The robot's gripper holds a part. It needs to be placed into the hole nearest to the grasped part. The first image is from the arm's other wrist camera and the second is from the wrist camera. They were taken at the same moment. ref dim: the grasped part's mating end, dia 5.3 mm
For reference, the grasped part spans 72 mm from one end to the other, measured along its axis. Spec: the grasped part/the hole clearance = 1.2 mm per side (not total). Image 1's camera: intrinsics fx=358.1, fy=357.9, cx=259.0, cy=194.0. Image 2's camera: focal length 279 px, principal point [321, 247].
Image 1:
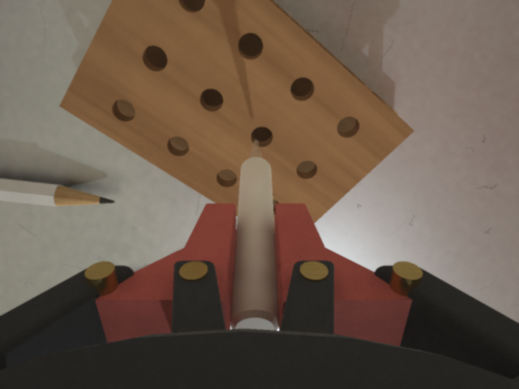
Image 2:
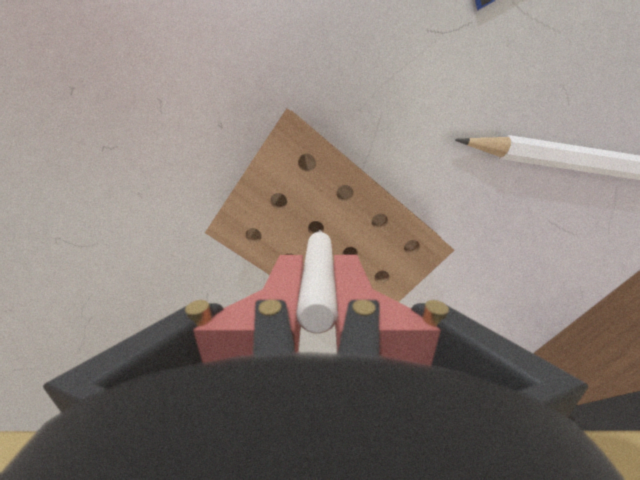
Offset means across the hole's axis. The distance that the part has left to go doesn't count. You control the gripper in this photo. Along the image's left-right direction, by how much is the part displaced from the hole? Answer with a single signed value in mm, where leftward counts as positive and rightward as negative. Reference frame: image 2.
-2.0 mm
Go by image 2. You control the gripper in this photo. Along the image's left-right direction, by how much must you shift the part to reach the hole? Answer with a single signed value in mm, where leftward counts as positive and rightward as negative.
+2.0 mm
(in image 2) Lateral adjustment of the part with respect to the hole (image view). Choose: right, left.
Left
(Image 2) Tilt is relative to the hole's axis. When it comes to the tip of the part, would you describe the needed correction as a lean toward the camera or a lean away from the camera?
Toward
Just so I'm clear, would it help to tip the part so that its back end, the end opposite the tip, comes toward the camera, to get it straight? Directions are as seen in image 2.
No
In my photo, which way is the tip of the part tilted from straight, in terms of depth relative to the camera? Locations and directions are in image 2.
Away from the camera
